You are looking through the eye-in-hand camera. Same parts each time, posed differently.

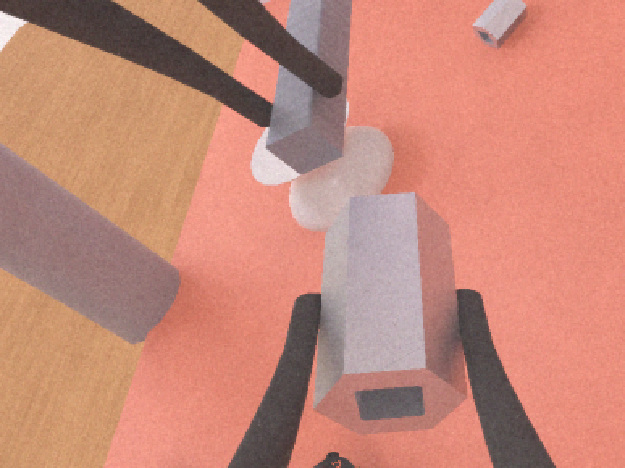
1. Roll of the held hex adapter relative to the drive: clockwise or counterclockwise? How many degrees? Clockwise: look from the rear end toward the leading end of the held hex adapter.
Clockwise, 30°
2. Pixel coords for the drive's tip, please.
(304, 151)
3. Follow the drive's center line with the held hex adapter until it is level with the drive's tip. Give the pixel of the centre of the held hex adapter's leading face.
(387, 216)

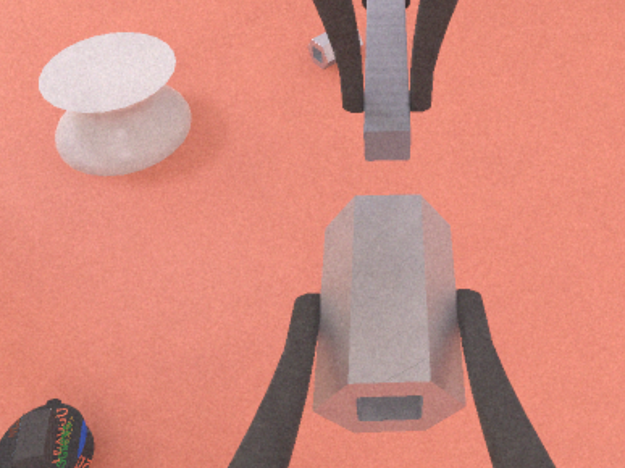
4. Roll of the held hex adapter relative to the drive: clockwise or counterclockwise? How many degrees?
0°
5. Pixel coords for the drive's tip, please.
(387, 146)
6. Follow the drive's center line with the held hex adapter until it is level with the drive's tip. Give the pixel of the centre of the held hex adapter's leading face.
(387, 146)
